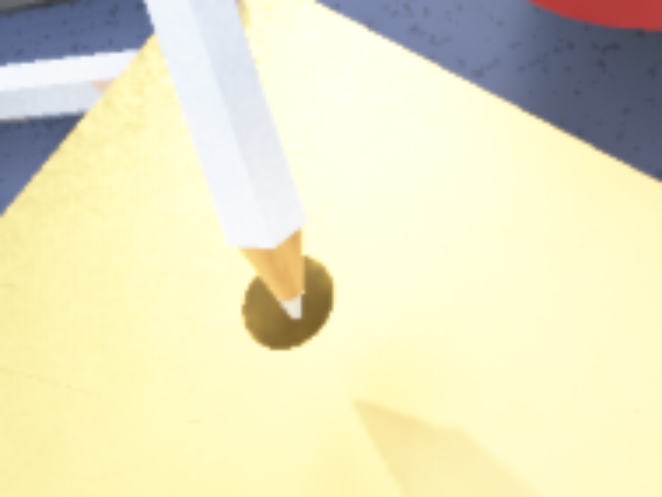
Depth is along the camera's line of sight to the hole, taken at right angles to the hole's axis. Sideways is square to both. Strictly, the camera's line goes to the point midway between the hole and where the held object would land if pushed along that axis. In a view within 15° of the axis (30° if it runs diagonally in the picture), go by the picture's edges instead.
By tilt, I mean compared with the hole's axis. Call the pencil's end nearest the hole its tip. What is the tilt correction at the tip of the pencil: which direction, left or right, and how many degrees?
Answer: Right, 17°

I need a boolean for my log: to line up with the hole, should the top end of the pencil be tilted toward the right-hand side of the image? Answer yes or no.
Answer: no

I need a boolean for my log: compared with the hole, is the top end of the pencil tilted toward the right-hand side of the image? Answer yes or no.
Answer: yes

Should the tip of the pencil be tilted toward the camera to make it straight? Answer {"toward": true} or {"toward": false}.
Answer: {"toward": false}

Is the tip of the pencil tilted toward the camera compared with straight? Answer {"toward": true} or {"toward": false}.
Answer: {"toward": true}

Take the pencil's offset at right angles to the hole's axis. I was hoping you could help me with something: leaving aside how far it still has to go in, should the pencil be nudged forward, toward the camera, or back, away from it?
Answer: back
